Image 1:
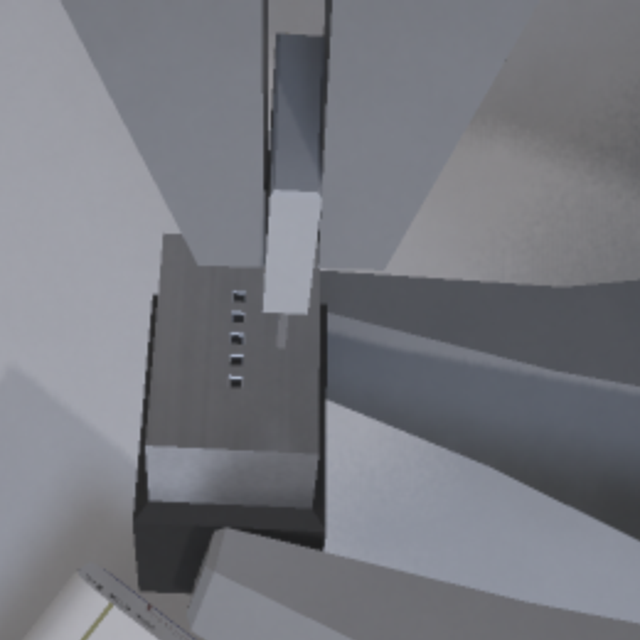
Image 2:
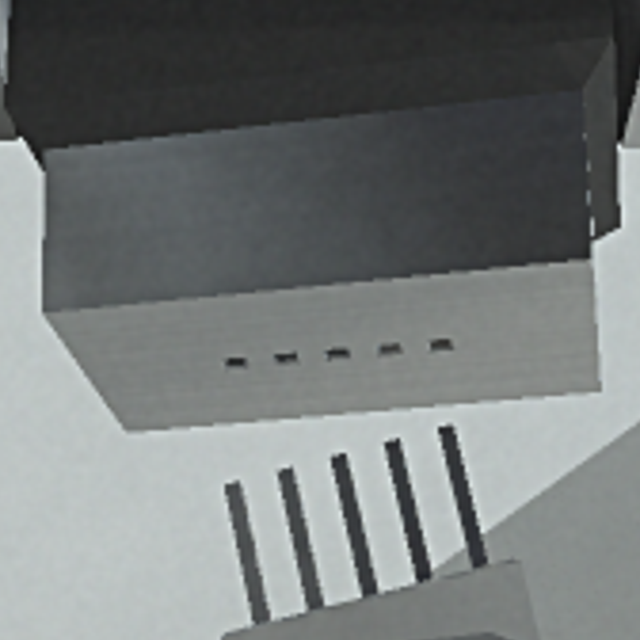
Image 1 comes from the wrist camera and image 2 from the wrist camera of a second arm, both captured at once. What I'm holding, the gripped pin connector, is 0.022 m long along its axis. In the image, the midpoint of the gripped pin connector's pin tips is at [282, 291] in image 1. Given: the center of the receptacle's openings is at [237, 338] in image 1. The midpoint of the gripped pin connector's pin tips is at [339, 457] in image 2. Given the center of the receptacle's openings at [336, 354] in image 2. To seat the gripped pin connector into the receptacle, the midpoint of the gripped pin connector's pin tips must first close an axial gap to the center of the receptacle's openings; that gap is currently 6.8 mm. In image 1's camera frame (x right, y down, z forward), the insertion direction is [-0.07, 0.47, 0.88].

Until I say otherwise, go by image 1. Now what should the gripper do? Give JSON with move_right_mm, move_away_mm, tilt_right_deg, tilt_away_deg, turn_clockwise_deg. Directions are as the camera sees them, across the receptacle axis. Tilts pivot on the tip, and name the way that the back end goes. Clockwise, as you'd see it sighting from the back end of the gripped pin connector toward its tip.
{"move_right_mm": -3.8, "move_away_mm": 0.5, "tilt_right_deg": 0, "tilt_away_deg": 11, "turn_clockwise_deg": 0}
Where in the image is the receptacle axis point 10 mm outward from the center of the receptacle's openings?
[239, 257]
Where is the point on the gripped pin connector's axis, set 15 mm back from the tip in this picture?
[292, 179]
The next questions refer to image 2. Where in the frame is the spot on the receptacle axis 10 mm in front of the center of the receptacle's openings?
[341, 549]
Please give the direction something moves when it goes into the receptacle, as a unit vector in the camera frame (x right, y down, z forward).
[-0.02, -0.97, 0.23]
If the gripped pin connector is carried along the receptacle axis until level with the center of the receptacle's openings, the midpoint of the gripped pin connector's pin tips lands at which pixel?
[335, 321]
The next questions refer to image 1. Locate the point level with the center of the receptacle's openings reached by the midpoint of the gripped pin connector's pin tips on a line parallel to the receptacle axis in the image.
[278, 345]
